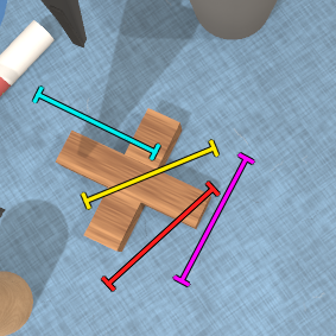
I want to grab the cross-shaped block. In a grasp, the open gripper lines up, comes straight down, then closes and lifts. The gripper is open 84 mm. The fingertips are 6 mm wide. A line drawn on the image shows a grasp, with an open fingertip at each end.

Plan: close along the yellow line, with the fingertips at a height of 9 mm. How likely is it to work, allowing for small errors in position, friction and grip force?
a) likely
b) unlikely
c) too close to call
a
